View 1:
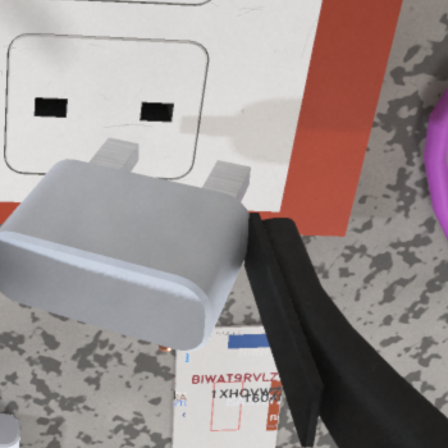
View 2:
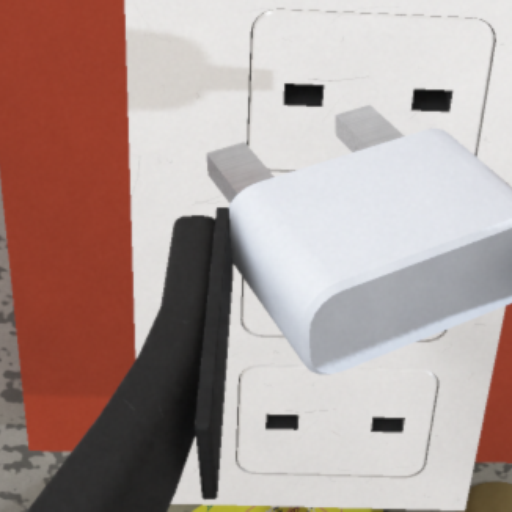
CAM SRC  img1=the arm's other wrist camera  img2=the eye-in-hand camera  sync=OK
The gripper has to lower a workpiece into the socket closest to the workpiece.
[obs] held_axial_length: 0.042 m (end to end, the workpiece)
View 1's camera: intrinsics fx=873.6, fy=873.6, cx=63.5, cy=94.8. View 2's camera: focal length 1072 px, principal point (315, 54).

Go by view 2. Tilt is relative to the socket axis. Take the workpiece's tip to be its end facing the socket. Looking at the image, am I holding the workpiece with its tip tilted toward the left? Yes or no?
Yes
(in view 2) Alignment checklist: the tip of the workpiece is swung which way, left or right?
left
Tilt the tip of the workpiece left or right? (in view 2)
Right
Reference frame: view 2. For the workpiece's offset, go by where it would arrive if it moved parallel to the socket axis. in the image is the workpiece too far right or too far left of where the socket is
too far left
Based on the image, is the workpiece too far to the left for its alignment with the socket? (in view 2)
Yes
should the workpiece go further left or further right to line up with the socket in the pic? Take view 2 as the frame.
further right
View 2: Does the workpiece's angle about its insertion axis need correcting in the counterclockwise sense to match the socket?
No.
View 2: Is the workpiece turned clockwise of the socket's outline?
No.
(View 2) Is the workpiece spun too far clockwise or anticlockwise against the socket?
anticlockwise
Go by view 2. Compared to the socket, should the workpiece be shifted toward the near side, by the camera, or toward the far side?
Toward the far side, 3.5 mm.
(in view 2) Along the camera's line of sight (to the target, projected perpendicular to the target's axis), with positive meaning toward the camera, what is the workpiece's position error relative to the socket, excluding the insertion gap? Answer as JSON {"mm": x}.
{"mm": 3.5}
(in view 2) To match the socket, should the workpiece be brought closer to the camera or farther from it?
Farther
